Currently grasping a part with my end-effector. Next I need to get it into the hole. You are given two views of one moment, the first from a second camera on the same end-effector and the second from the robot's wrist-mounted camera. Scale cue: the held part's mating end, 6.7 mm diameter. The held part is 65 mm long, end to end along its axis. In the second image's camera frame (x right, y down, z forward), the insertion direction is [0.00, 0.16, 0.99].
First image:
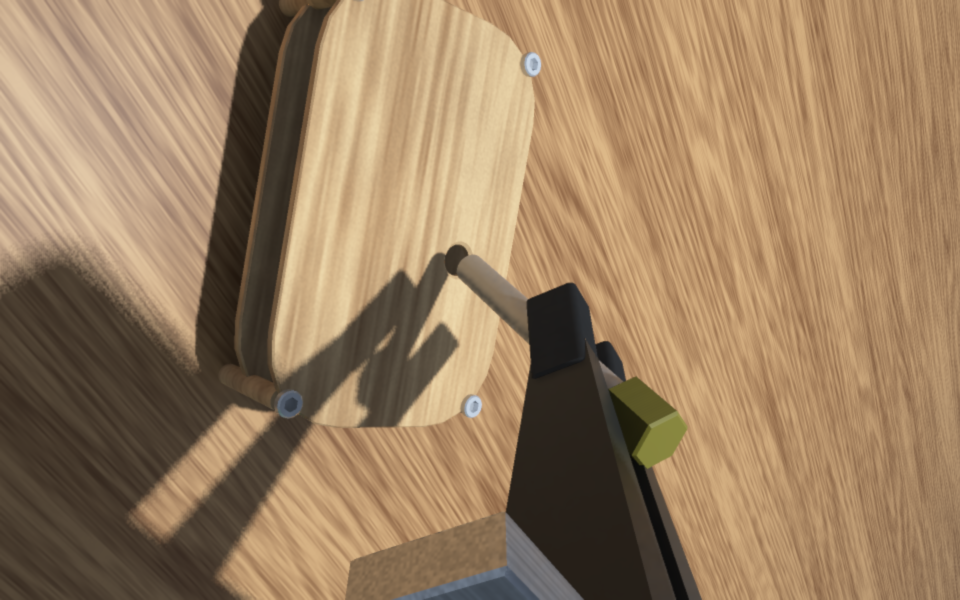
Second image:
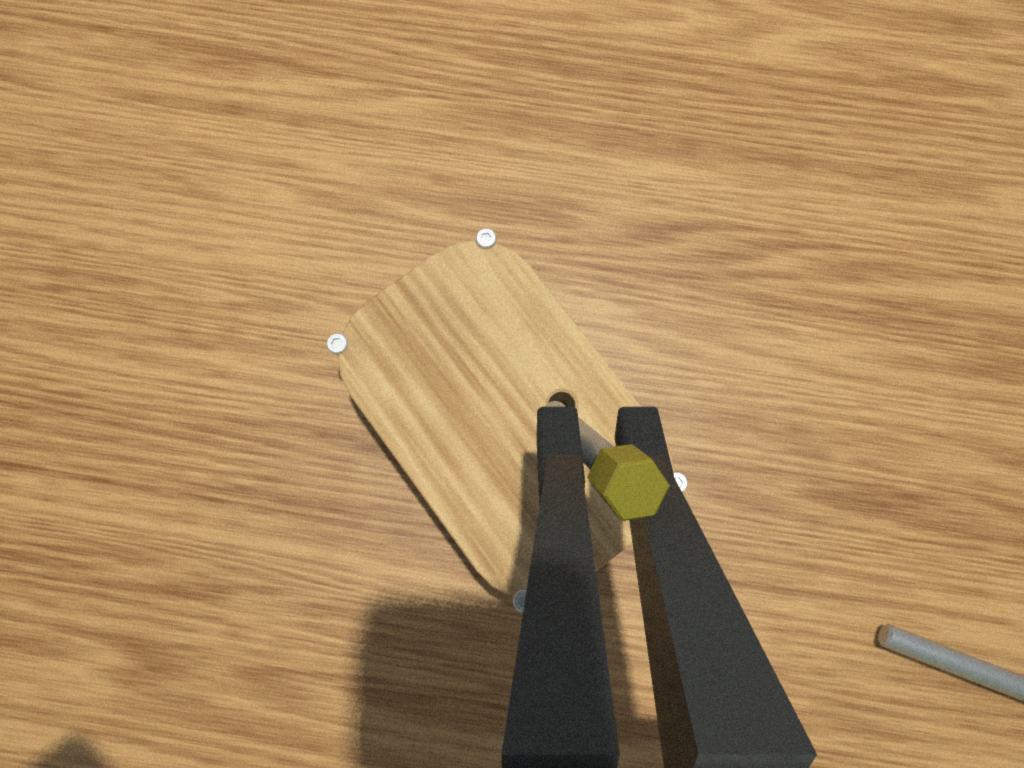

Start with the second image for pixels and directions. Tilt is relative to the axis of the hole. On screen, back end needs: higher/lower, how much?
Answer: Higher, 19.5°
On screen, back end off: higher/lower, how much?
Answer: Lower, 19.5°
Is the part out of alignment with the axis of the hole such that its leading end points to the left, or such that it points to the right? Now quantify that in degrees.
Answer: left, 8.9°
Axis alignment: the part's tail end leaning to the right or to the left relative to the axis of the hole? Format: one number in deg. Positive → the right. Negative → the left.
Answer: 8.9
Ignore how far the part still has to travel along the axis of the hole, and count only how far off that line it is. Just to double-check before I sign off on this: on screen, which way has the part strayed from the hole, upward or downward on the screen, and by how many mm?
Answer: Downward, 3.5 mm
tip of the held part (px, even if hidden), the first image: (468, 266)
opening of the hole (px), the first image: (458, 260)
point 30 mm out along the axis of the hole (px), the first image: (551, 275)
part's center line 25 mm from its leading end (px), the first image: (528, 321)
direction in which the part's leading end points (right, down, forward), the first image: [-0.50, -0.48, 0.72]
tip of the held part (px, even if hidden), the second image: (553, 413)
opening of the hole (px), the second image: (562, 404)
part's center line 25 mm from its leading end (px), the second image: (578, 435)
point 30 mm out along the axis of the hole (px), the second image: (572, 385)
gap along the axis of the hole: 8.5 mm
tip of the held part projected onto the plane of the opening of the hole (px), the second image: (551, 417)
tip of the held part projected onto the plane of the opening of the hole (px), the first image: (444, 262)
